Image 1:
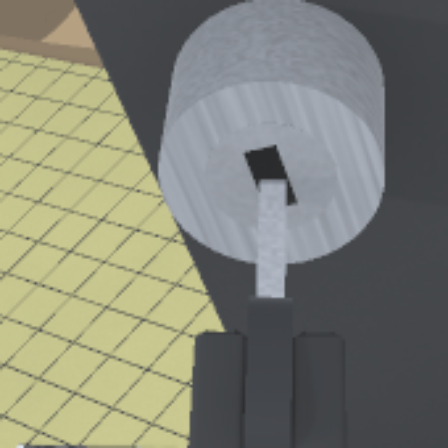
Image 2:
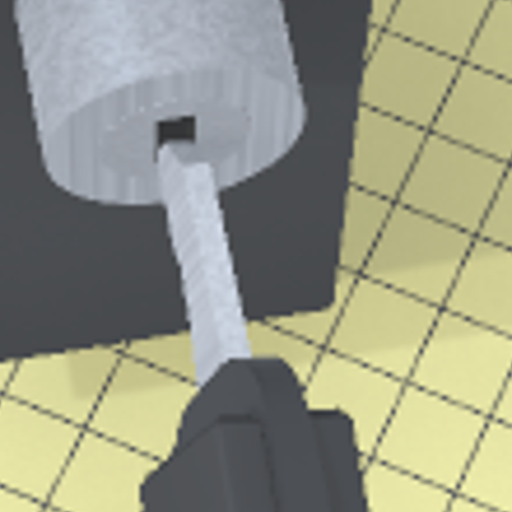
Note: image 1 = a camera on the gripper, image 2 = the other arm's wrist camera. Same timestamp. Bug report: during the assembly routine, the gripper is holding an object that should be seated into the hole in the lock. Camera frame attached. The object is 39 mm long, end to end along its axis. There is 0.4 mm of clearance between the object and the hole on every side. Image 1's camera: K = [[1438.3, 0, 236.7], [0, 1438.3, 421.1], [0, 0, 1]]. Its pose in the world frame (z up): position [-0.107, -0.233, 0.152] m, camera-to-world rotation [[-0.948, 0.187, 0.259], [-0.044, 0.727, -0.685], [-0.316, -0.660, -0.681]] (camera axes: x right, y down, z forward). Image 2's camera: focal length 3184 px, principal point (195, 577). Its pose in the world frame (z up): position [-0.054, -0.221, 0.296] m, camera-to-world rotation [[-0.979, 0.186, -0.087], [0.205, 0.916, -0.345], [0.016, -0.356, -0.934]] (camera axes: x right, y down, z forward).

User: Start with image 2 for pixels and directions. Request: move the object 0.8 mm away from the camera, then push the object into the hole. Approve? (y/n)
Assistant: No. That move goes the wrong way. Swing the object's rear end 4° towards the camera, pivoting on its tip. Turn it 18° counterclockwise, as seen from its rear end. Shift the object 0.8 mm towards the camera. Then slide it straight in.
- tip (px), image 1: (273, 186)
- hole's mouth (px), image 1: (271, 178)
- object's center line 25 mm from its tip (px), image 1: (268, 395)
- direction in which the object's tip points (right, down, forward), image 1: [0.03, -0.77, 0.64]
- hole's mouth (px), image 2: (174, 139)
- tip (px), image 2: (174, 146)
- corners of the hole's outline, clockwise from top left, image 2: (155, 120), (195, 114), (193, 157), (155, 163)
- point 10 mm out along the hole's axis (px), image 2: (198, 253)
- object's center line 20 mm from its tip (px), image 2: (225, 383)
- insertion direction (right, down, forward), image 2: [-0.18, -0.92, 0.35]
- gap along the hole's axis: 0.2 mm
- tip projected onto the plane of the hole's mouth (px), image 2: (174, 144)
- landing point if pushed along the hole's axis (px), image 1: (273, 185)
